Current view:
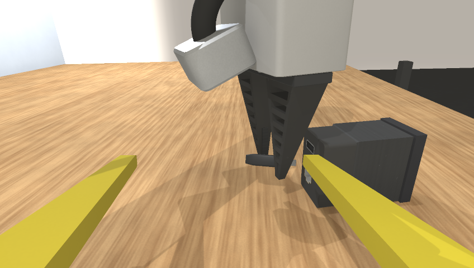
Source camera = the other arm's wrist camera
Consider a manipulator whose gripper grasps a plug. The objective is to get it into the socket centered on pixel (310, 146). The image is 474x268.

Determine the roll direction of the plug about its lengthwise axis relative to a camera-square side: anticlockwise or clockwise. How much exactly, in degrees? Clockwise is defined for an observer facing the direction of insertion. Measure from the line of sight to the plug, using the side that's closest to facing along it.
Hard to tell from this view: somewhere between 23° clockwise and 6° anticlockwise. A closer look or another angle would help.
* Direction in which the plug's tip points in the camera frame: [0.98, 0.06, -0.21]

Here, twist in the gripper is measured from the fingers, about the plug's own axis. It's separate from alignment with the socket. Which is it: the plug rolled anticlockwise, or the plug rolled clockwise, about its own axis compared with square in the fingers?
Anticlockwise

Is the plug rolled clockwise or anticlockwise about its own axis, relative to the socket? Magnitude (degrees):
Can't tell exactly from this view: somewhere between 24° anticlockwise and 53° anticlockwise. I'd look again from closer, or from another side.

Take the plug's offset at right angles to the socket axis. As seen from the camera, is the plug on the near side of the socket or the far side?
far

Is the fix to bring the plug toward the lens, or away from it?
Toward the lens, 6.2 mm.

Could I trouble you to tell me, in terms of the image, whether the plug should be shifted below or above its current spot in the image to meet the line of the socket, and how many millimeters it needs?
Above, 10.8 mm

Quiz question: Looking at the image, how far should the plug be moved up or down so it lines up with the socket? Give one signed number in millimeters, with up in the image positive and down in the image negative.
+10.8 mm

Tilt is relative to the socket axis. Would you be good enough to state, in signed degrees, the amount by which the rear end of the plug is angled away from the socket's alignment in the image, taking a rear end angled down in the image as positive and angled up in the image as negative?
-10°

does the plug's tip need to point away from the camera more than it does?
yes

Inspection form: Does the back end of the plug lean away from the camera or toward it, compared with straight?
The back end leans 18° away from the camera.
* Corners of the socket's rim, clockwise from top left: (307, 140), (314, 147), (313, 153), (306, 146)
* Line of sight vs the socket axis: 68°
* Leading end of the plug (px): (295, 163)
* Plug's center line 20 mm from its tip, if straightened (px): (269, 165)
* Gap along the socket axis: 9.9 mm
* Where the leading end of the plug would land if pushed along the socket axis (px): (308, 161)
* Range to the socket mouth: 19.7 cm
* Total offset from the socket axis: 12.4 mm
